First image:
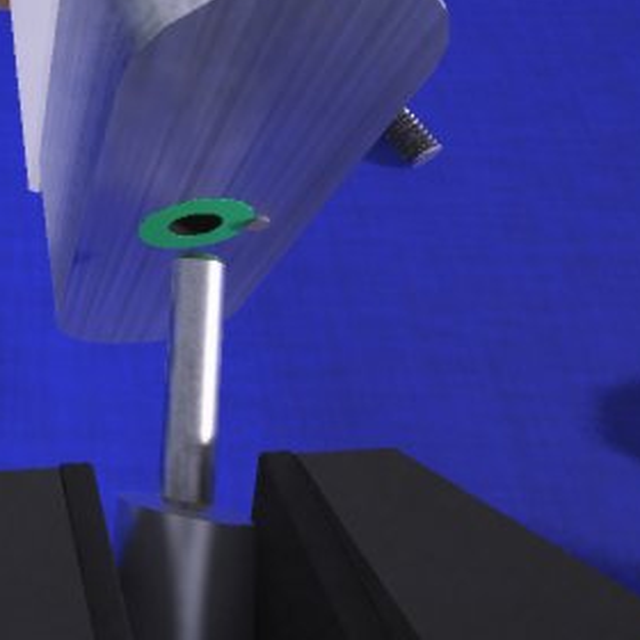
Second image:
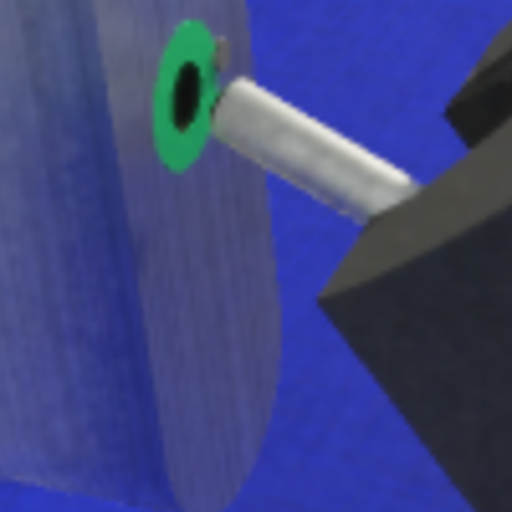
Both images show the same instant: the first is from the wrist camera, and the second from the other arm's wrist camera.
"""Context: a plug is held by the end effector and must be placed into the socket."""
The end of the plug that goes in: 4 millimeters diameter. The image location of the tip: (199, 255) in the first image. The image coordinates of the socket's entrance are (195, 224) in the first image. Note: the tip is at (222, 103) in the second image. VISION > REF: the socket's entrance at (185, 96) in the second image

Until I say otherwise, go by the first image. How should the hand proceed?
Swing the plug's tail end 16 degrees to the right and 12 degrees toward the viewer, pivoting on its tip. Then guide it straight in.
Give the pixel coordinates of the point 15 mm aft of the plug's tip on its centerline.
(187, 461)
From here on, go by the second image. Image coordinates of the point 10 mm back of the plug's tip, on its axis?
(352, 181)
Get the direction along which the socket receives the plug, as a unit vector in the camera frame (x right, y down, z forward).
[-0.91, -0.24, 0.34]
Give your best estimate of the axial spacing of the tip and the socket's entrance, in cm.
0.3
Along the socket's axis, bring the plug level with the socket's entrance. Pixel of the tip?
(184, 97)
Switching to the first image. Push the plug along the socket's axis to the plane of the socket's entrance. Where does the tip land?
(192, 224)
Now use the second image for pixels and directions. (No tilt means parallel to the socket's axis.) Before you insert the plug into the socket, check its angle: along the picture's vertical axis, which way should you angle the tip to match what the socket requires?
Down
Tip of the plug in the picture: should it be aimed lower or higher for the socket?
lower
